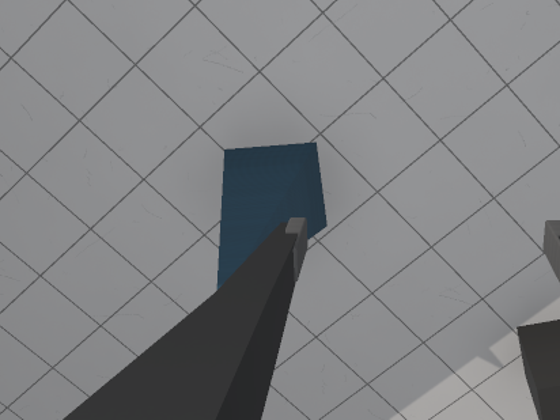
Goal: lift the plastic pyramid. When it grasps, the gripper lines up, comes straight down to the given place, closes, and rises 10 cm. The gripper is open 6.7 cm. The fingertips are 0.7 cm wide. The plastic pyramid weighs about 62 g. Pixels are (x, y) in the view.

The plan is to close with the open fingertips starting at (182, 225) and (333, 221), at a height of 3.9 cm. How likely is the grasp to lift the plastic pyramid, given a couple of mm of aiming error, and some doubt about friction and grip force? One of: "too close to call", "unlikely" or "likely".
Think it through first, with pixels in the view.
Way in: clear.
The fingers overlap it by 5.2 cm from their tips.
Width at the pads: 2.7 cm
Once gripped, the pads press on it about 15° from head-on.
Weight: about 62 g
Center of mass: (265, 210), 0.1 cm horizontally from the middle of where it's gripped
The pads can hold that.
Answer: likely
